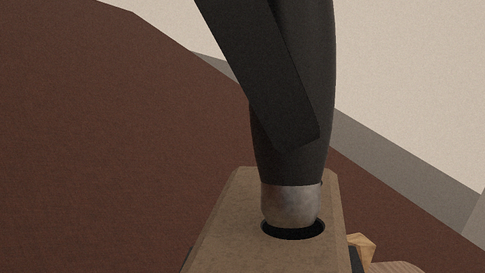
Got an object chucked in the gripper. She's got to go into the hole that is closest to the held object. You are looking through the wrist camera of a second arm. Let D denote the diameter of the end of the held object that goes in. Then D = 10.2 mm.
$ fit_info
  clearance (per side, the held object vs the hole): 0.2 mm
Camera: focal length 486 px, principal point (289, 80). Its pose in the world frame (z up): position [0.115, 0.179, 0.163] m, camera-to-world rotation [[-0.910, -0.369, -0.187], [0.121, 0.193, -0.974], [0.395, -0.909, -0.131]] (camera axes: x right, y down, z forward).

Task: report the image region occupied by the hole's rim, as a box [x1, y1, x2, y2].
[262, 212, 323, 239]
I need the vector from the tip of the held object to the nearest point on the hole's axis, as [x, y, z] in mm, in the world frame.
[-0.6, -1.7, 0.2]
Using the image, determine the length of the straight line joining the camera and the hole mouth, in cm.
8.8 cm
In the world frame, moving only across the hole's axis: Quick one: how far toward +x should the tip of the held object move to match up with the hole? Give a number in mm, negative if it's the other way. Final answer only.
-0.6
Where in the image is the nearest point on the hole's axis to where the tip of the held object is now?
(292, 217)
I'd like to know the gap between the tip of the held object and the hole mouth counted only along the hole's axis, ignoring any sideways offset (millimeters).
1.4
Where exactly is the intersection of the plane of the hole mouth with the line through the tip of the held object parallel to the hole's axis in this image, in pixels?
(290, 229)
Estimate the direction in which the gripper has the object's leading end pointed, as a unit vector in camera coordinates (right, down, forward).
[-0.01, 1.00, -0.04]
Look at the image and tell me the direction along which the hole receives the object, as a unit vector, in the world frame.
[-0.38, 0.06, -0.92]
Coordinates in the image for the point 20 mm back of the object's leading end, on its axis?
(291, 103)
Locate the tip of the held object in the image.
(290, 222)
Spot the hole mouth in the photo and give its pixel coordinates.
(292, 225)
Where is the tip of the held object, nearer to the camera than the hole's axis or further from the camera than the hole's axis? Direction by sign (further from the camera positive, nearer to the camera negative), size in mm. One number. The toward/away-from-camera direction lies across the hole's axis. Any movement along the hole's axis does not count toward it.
-1.8
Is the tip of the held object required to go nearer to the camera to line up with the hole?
no
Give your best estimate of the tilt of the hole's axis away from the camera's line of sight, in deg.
66
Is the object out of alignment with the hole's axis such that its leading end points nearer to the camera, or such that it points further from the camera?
nearer
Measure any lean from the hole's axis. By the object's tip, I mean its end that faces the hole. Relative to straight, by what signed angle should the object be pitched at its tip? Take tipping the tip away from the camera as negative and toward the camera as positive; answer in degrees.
-10°
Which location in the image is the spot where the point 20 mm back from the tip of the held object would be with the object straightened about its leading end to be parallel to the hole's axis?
(291, 105)
